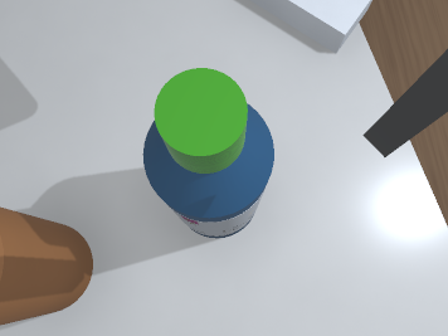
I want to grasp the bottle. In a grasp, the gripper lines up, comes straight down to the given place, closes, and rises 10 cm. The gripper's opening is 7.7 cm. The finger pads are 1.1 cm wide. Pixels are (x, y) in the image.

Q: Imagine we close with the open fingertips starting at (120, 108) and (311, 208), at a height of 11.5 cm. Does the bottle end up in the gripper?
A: Yes
